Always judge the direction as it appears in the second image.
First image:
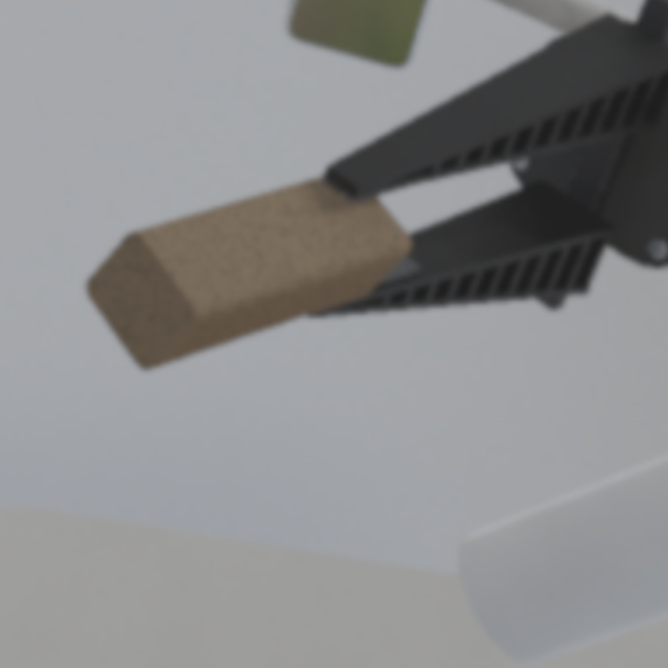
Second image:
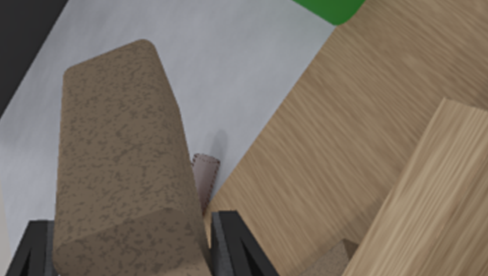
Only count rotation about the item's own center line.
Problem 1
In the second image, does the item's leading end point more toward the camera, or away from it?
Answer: away
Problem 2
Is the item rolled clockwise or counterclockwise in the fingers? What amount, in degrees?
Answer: counterclockwise, 20°
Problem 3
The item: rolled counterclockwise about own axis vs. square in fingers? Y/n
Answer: yes
